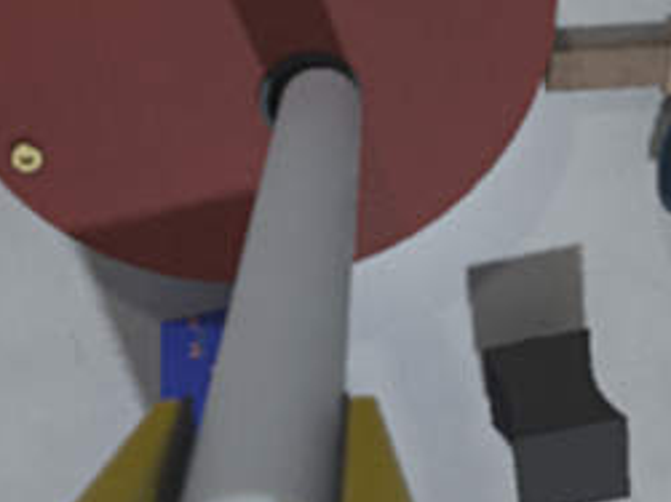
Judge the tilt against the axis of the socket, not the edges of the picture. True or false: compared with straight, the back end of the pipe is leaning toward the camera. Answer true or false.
true
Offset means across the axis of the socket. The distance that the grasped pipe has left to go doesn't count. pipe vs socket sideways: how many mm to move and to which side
1.6 mm, left
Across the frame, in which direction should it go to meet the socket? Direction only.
left
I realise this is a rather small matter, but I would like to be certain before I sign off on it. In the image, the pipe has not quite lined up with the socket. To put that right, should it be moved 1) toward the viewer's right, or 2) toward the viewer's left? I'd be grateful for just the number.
2
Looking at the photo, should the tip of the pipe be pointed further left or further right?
It should be pointed further left.
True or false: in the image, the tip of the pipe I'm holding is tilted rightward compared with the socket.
True
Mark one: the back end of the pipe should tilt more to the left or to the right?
right
